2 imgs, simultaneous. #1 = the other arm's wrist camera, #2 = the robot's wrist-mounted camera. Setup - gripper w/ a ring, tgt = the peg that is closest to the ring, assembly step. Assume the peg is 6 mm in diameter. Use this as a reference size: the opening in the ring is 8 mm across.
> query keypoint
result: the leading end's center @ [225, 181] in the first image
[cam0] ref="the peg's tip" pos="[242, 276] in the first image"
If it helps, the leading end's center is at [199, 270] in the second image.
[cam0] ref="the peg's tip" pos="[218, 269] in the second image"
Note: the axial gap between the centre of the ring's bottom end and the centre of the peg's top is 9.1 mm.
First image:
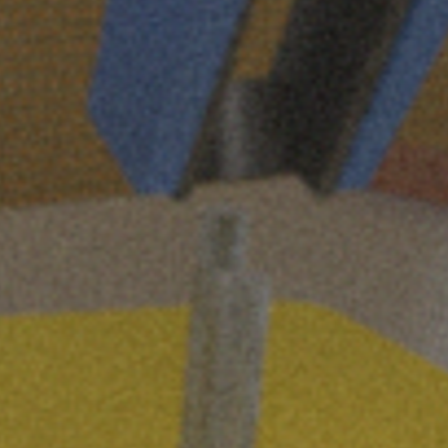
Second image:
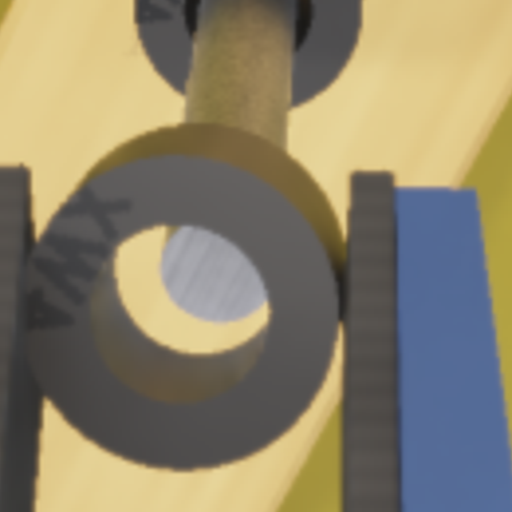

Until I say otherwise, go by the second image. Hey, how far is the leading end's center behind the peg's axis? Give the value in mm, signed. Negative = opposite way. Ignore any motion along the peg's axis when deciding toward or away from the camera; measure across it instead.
-4.4

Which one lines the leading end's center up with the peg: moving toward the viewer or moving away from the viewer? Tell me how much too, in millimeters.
Away, 4.4 mm

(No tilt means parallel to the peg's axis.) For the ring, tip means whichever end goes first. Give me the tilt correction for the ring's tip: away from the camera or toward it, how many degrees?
Toward the camera, 14.4°

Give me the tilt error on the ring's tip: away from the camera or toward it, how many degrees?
Away from the camera, 14.4°

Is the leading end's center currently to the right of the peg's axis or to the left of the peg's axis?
Left

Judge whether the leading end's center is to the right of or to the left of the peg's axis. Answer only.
Left

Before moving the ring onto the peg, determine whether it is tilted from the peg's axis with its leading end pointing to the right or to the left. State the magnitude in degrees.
Right, 3.8 degrees

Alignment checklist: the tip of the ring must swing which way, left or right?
left

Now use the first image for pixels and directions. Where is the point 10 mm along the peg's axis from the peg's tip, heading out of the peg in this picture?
[251, 181]

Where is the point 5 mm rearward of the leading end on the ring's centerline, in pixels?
[222, 133]

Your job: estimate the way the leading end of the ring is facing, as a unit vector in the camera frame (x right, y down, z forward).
[0.09, 0.99, 0.09]

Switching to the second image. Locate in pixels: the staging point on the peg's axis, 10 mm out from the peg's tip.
[208, 363]

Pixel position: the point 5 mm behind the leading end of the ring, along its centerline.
[189, 292]

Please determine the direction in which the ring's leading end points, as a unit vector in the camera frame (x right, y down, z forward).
[0.09, -0.16, 0.98]

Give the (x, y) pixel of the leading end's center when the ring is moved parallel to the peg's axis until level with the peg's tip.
[210, 189]

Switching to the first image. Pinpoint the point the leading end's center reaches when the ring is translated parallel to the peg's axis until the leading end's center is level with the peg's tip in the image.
[217, 266]

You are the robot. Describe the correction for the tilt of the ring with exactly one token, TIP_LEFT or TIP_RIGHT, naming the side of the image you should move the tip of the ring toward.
TIP_LEFT

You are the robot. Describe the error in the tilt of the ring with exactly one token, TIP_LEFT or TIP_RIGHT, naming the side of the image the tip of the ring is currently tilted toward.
TIP_RIGHT
